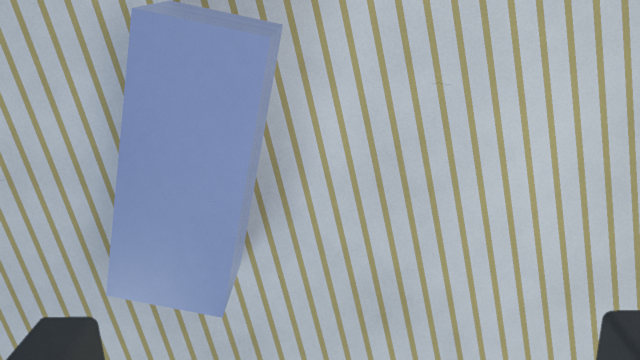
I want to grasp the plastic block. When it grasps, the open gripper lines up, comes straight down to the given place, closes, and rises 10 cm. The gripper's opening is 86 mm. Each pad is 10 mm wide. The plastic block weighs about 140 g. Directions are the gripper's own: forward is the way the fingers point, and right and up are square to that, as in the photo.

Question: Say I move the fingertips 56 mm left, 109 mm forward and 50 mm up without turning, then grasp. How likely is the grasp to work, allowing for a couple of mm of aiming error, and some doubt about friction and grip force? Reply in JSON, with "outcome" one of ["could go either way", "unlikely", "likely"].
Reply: {"outcome": "could go either way"}

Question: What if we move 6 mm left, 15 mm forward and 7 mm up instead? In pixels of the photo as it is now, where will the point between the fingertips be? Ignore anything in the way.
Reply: [316, 270]
